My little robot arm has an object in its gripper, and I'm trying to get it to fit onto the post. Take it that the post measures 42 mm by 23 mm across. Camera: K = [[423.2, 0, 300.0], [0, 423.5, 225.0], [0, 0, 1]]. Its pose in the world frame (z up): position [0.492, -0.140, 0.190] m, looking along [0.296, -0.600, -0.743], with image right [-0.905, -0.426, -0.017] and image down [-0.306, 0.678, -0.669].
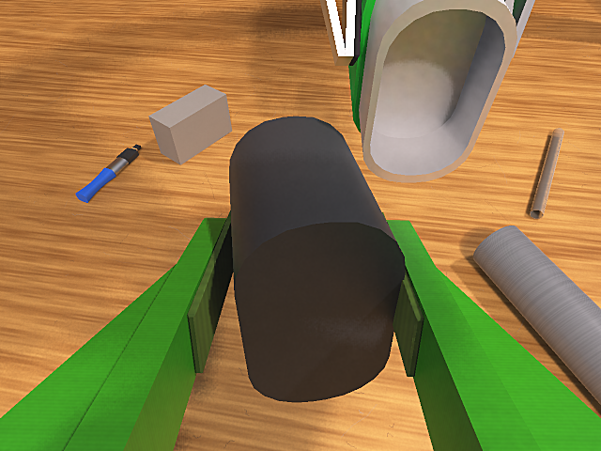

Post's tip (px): (429,107)
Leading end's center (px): (292,209)
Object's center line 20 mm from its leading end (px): (307,271)
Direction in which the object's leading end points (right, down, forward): [-0.15, -0.62, 0.77]
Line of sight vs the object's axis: 37°
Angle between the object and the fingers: 16°
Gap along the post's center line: 6.4 mm
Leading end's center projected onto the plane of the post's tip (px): (293,188)
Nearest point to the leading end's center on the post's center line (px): (435,129)
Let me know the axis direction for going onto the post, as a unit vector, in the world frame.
[0.41, -0.91, 0.09]
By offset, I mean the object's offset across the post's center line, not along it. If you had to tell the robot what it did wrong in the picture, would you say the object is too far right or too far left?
I'd say it's too far left.
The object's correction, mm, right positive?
29.8 mm
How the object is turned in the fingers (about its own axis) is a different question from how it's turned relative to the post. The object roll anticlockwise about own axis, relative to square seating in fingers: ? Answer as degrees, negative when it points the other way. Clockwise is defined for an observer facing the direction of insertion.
+1
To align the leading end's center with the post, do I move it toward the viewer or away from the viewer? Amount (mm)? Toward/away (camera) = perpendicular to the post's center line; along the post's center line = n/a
18.9 mm toward
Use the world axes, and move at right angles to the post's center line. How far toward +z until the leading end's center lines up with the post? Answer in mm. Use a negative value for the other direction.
+22.9
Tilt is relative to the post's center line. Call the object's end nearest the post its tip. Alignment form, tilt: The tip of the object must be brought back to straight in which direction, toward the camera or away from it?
The tip must be brought back 13° toward the camera.
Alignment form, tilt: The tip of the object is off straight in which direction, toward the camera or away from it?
The tip is off straight by 13° away from the camera.
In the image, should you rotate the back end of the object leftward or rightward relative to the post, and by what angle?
Leftward, 12°
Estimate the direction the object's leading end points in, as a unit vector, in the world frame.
[0.56, -0.82, -0.16]
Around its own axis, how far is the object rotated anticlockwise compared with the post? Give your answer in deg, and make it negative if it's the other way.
0
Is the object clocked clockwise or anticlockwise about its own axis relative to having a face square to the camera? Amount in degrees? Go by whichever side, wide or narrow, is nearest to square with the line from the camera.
9° clockwise
